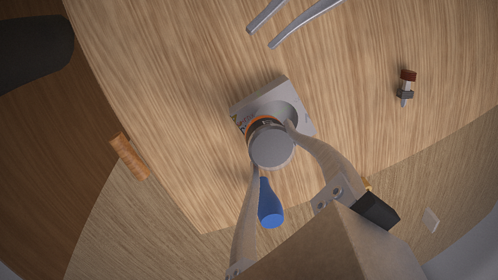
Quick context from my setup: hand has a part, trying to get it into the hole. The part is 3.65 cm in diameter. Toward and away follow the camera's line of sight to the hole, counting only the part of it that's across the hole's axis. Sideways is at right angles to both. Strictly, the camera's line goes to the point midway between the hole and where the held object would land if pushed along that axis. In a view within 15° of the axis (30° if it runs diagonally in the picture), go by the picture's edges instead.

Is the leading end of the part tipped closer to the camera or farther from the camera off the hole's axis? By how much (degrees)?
farther, 12.6 deg
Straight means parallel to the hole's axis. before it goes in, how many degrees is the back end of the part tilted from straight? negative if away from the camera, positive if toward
+12.6°
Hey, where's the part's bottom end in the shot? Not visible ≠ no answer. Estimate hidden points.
(263, 132)
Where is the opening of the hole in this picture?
(276, 122)
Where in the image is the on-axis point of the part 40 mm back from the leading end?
(271, 146)
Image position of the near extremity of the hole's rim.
(267, 102)
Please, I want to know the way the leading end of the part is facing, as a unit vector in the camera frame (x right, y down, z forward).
[-0.08, -0.30, 0.95]
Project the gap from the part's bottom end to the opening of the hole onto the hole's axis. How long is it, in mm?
9.2 mm
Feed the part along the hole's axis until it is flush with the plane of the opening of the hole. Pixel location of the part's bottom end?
(262, 128)
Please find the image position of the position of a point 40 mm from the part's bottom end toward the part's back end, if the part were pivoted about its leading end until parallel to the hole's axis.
(272, 156)
